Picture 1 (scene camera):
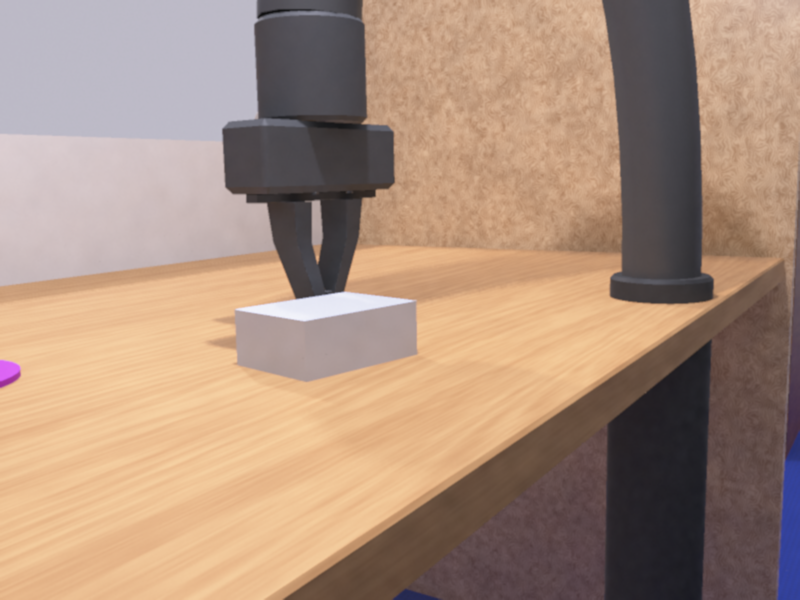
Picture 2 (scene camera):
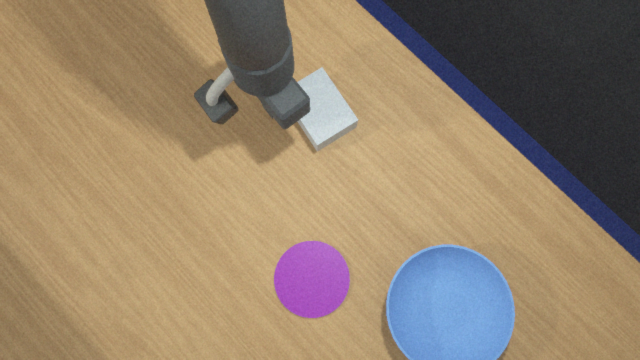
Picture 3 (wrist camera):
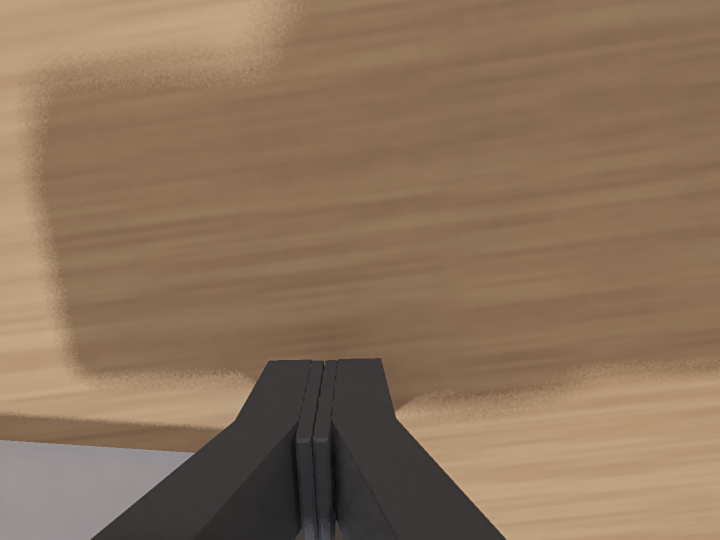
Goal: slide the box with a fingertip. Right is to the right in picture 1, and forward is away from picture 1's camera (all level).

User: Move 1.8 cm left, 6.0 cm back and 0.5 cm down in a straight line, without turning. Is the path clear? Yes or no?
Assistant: No
